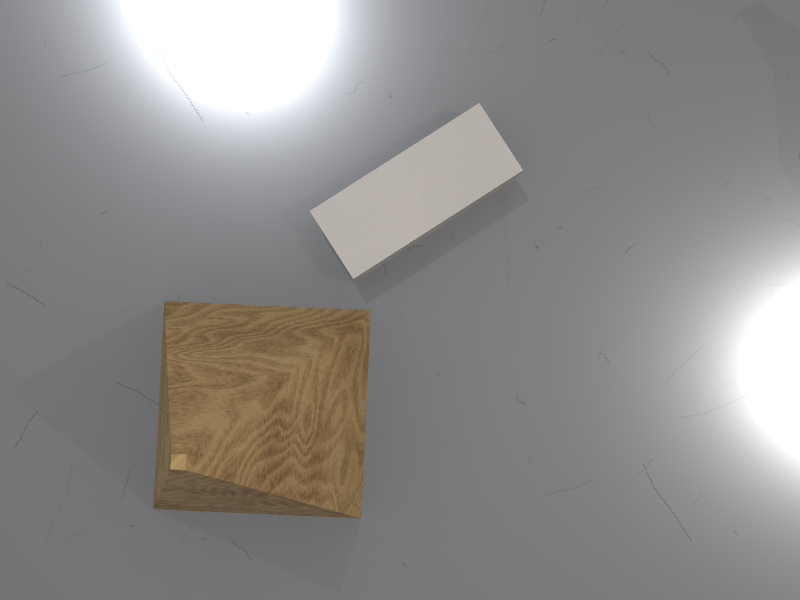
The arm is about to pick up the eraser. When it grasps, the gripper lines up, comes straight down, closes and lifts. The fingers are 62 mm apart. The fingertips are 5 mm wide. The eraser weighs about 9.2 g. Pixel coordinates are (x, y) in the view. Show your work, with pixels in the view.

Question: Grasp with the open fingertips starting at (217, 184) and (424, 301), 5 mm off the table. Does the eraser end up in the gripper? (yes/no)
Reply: Way in: clear.
The fingers overlap it by 6 mm from their tips.
They only catch its edge, so the first finger pushes it aside.
Answer: no
